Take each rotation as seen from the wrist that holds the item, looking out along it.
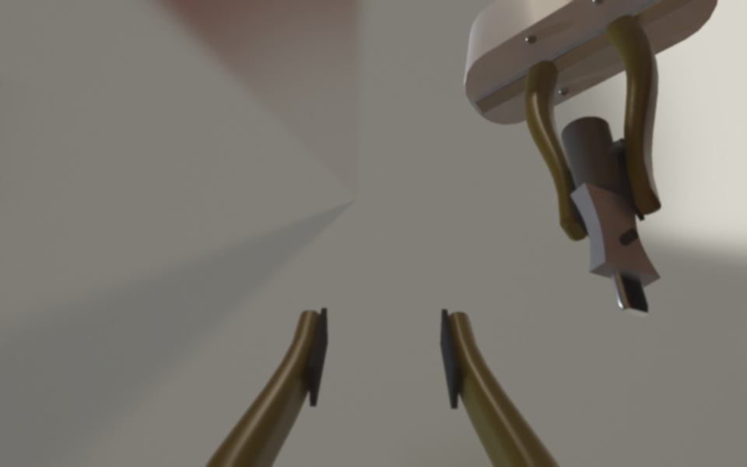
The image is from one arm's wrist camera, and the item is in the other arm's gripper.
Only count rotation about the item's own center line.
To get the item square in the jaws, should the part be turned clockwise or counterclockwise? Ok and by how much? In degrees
counterclockwise, 25 degrees
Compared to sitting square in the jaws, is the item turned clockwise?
yes
